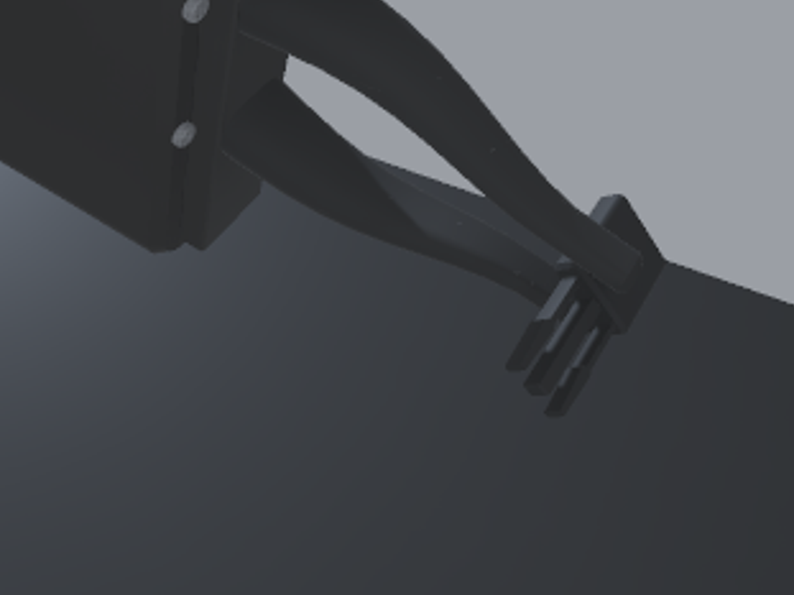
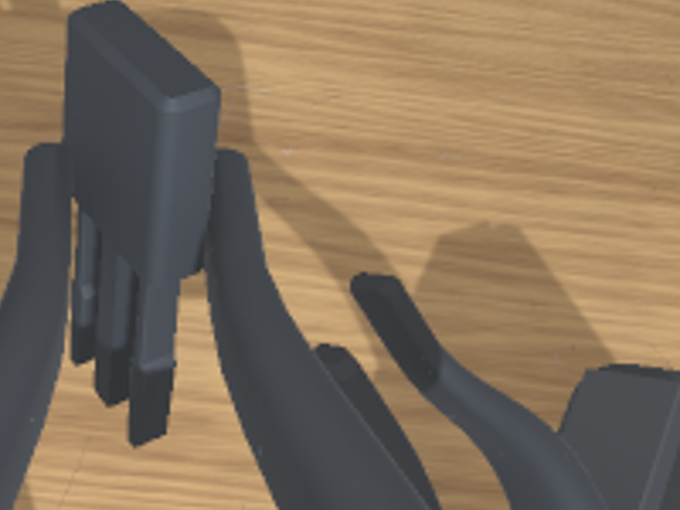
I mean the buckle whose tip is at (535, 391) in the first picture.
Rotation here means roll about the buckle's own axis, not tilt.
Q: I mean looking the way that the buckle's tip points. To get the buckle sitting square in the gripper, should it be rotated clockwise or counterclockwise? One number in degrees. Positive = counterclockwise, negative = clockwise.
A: -31
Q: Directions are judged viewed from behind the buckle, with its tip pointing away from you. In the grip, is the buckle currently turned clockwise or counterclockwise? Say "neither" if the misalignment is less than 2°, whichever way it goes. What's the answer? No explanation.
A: counterclockwise
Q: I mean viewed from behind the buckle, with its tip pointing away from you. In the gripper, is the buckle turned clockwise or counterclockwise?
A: counterclockwise
